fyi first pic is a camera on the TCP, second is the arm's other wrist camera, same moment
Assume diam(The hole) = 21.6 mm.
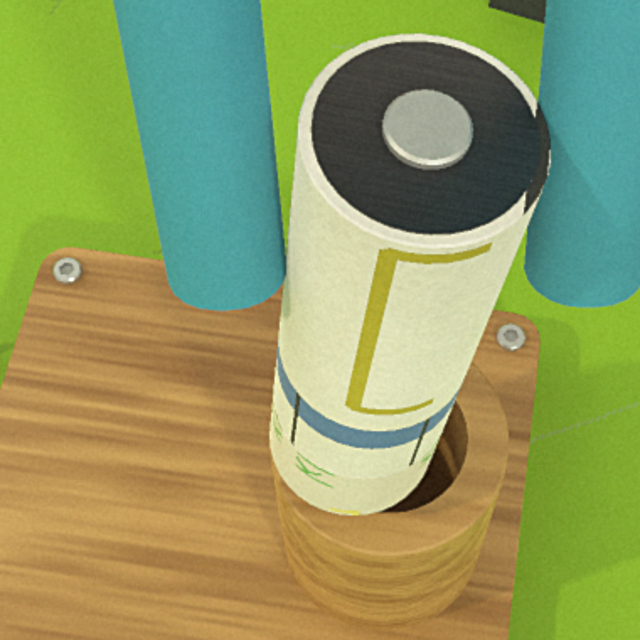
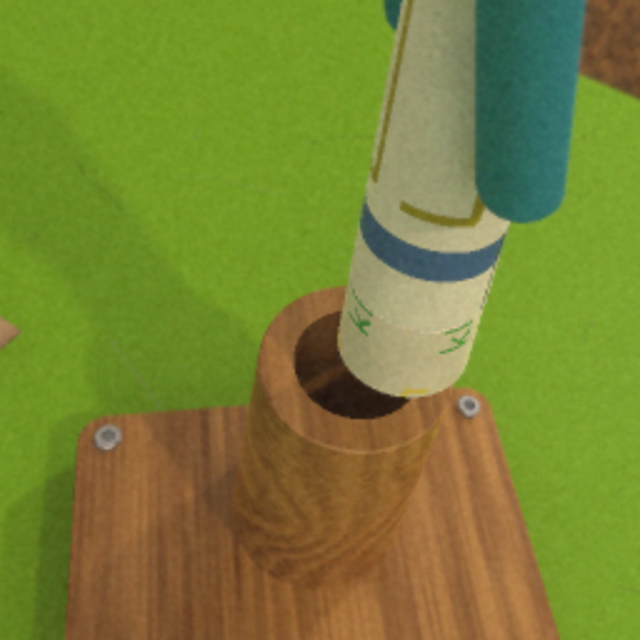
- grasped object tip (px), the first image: x=351, y=437
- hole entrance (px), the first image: x=389, y=436
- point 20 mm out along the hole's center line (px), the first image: x=394, y=379
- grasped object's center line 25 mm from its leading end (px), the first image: x=371, y=357
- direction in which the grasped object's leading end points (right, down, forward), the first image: [-0.13, 0.47, 0.87]
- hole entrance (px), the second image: x=358, y=362
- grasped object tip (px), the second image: x=403, y=344
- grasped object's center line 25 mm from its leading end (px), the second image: x=432, y=225
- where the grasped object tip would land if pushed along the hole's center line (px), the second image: x=390, y=383
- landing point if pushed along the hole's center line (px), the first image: x=351, y=464
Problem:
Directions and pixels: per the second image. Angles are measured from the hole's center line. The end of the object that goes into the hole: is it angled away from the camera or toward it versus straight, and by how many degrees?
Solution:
Toward the camera, 4°
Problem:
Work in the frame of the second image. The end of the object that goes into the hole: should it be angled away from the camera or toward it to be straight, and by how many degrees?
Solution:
Away from the camera, 4°
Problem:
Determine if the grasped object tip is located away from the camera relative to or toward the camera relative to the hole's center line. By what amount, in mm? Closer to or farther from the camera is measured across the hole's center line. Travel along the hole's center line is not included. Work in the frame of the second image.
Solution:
2 mm toward
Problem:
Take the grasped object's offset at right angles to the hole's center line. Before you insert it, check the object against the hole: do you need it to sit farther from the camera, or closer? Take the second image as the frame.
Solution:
Farther
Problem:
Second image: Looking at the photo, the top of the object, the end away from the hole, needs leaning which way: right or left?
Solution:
right
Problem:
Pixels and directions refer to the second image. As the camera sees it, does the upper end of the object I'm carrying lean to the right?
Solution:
No
